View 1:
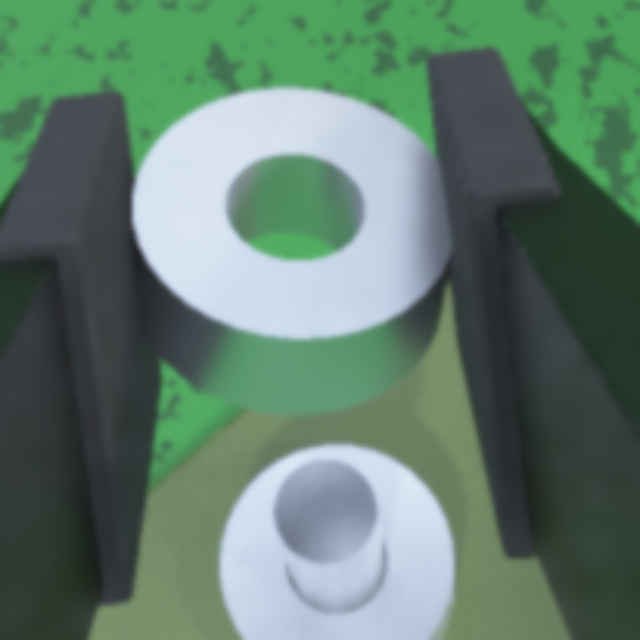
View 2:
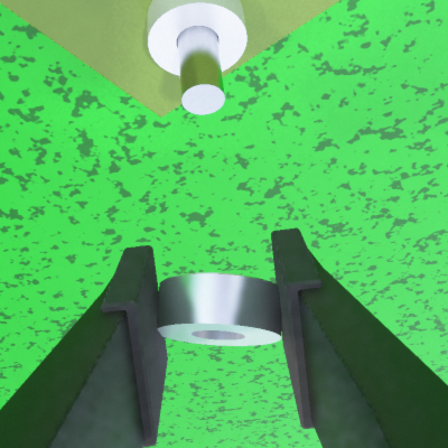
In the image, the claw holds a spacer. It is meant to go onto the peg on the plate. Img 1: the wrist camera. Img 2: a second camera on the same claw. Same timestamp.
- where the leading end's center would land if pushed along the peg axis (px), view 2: [204, 114]
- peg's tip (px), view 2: [203, 99]
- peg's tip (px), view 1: [325, 510]
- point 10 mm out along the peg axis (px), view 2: [206, 132]
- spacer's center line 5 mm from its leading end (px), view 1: [291, 243]
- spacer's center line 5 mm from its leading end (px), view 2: [219, 313]

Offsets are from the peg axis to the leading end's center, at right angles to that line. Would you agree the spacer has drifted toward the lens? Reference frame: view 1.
No

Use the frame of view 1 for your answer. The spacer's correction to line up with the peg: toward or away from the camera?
Toward
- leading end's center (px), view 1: [287, 285]

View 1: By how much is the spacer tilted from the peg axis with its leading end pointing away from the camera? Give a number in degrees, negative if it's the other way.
-16
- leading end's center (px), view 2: [220, 287]

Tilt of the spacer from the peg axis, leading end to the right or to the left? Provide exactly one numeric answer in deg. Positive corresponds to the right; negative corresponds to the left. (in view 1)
-11

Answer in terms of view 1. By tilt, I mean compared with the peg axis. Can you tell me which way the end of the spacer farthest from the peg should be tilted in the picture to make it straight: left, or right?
Left
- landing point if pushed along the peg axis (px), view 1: [323, 459]
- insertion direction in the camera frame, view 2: [-0.08, -0.77, 0.63]
